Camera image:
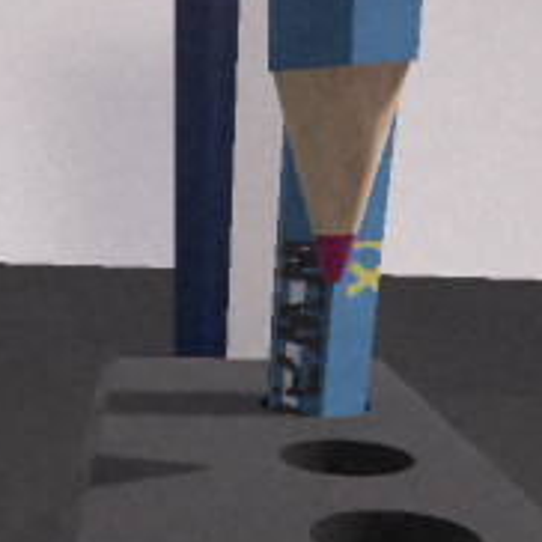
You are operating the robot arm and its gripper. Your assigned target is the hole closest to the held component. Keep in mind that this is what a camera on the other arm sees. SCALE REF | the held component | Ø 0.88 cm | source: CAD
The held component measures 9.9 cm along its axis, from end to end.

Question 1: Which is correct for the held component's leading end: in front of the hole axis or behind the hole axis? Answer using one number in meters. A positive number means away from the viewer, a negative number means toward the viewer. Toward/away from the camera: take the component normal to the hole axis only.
-0.0031
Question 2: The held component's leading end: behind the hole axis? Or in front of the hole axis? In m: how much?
In front, 0.0031 m
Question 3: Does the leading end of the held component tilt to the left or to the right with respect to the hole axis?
Right
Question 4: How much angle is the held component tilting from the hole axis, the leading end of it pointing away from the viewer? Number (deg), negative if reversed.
4
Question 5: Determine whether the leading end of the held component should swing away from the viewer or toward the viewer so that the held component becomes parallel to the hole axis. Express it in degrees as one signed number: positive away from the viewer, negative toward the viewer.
-4
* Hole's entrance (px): (346, 456)
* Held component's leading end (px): (333, 282)
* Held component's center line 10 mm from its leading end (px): (339, 91)
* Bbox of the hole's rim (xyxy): [278, 439, 415, 476]
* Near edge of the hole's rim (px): (345, 475)
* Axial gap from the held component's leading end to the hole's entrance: 0.0115 m
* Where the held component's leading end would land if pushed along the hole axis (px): (316, 467)
